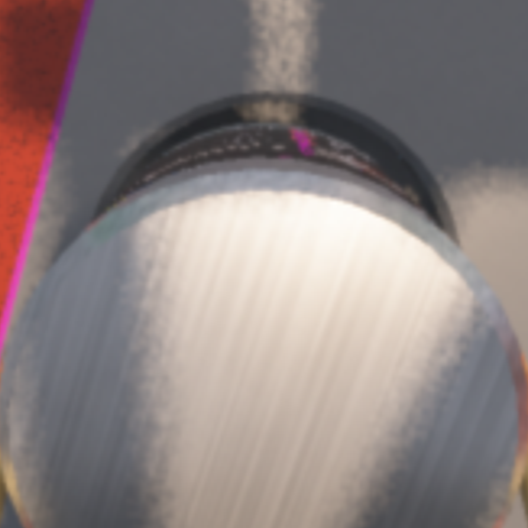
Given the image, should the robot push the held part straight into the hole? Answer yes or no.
Yes. It's lined up and straight, so guide it straight in.
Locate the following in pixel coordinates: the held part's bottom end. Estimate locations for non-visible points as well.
(264, 291)
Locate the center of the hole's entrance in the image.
(272, 284)
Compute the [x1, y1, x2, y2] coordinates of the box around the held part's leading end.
[108, 134, 421, 435]
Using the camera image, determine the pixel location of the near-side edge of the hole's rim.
(269, 103)
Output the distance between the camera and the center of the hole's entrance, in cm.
16.5 cm
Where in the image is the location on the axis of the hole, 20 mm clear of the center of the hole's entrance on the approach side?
(273, 317)
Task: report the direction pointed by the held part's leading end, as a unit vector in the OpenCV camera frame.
[0.00, -0.25, 0.97]
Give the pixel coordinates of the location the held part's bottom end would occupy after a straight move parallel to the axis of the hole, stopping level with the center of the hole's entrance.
(264, 285)
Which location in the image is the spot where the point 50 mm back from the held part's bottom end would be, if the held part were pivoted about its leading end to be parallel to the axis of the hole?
(264, 399)
